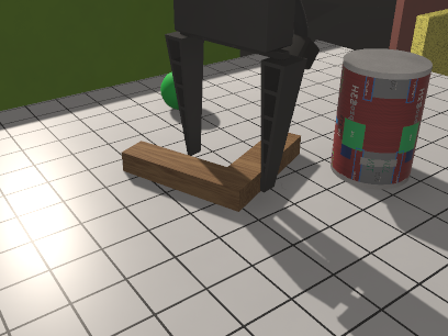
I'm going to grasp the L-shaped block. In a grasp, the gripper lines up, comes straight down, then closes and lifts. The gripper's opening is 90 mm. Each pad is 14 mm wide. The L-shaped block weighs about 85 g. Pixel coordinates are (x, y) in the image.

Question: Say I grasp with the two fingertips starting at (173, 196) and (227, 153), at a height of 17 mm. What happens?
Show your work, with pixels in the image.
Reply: Way in: clear.
The fingers overlap it by 4 mm from their tips.
Width at the pads: 29 mm
Once gripped, the pads press on it head-on.
Weight: about 85 g
Center of mass: (220, 167), 26 mm horizontally from the middle of where it's gripped
The pads can hold that.
Answer: It's held firmly, and lifts cleanly.
